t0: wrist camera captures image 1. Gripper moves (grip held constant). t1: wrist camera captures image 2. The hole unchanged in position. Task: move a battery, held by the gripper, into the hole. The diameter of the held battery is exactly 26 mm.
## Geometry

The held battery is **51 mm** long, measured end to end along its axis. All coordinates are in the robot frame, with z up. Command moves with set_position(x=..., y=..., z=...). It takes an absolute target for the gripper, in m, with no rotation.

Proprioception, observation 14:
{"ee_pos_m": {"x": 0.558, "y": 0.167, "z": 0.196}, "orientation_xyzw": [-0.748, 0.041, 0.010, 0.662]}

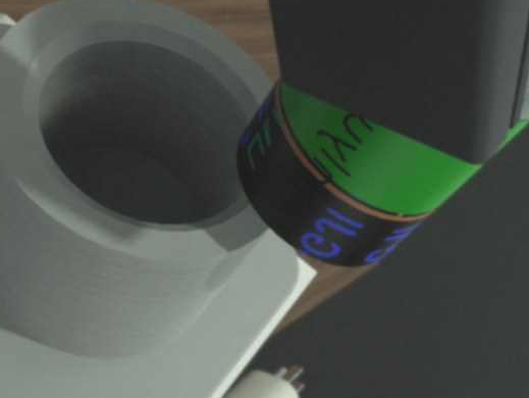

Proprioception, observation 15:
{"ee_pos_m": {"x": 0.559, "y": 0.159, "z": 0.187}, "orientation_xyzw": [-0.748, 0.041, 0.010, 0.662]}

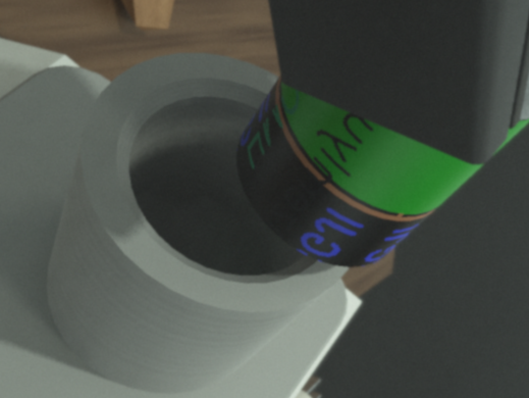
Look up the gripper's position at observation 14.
{"x": 0.558, "y": 0.167, "z": 0.196}
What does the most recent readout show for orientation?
[-0.748, 0.041, 0.010, 0.662]
